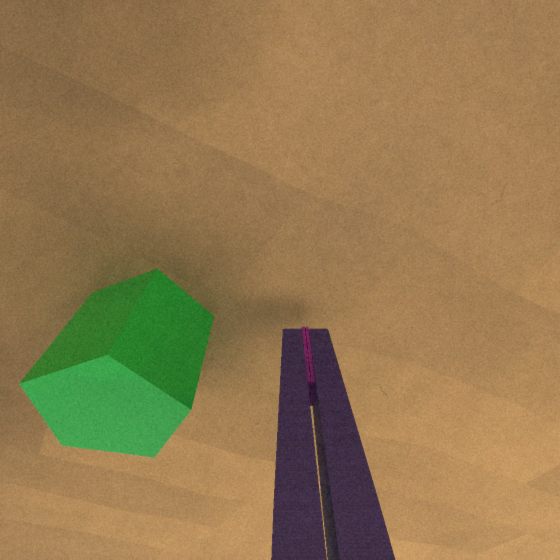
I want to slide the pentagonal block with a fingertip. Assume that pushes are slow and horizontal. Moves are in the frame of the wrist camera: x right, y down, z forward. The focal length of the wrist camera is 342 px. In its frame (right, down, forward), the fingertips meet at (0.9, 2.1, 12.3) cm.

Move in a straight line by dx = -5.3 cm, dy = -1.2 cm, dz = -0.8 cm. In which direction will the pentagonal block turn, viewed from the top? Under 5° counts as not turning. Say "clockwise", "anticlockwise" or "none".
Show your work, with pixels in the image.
The push goes from (304, 337) to (149, 305).
In the image, it goes mostly left.
The center of mass is at (134, 359). Projected to the push's height, it's at (140, 347).
The push's line passes above the center of mass.
Pushing left, above the center of mass, turns it counterclockwise.
Answer: anticlockwise

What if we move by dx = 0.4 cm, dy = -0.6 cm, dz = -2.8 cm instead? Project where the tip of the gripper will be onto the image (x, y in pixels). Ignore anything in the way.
(324, 334)

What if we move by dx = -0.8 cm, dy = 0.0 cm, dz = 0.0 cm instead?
(280, 338)
